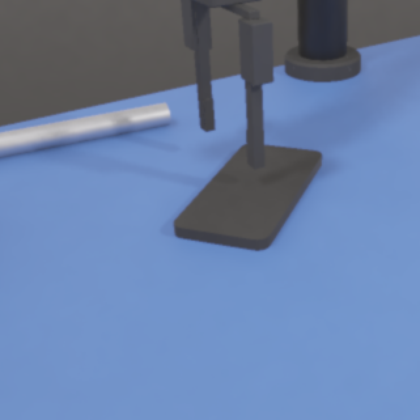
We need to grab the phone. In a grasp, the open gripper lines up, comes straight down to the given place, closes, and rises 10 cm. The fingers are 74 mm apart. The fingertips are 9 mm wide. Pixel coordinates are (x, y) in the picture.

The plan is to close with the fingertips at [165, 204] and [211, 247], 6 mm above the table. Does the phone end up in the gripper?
No.
